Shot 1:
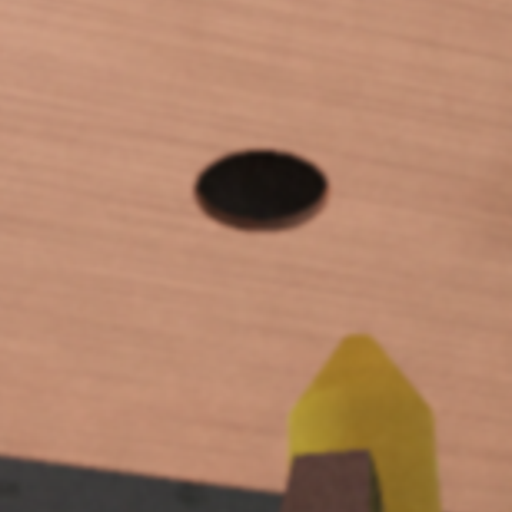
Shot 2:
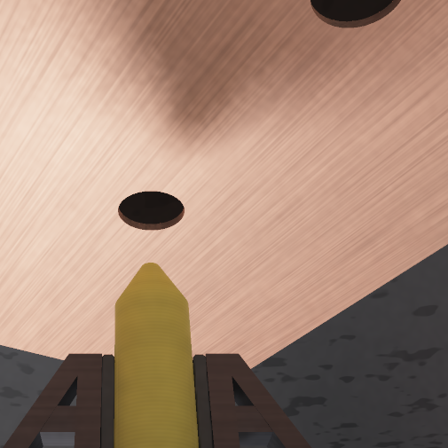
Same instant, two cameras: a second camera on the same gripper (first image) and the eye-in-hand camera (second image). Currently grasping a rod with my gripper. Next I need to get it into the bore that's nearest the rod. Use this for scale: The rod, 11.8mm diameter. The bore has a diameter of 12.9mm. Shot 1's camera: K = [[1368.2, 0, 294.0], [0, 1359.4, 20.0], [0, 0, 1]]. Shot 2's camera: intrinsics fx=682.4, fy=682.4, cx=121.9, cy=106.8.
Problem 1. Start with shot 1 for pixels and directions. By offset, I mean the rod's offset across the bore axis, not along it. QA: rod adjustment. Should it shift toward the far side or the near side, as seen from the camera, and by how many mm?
Far side, 1.7 mm
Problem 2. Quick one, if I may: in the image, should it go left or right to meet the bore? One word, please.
left
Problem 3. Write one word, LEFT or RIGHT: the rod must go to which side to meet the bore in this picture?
LEFT
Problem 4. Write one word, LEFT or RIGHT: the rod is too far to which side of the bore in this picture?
RIGHT
